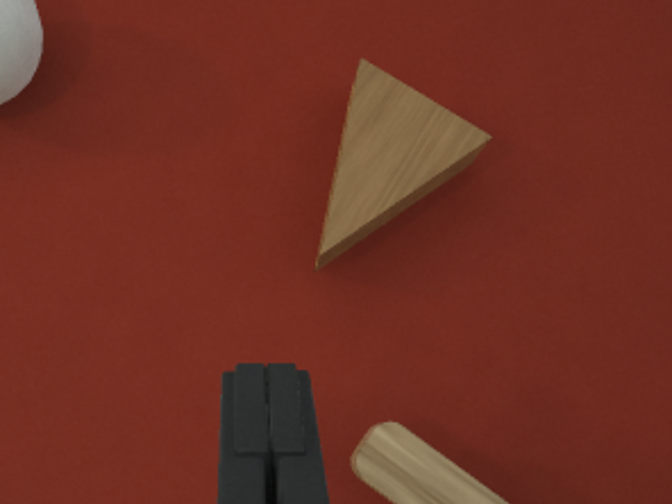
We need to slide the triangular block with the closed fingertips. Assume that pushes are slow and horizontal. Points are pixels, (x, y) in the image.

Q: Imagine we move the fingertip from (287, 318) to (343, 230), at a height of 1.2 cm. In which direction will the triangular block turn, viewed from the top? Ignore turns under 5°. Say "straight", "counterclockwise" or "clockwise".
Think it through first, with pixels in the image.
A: In the image, it goes mostly up.
The center of mass is at (385, 162).
The push's line passes through the center of mass.
Pushing up, through the center of mass, slides it with almost no turn.
Answer: straight
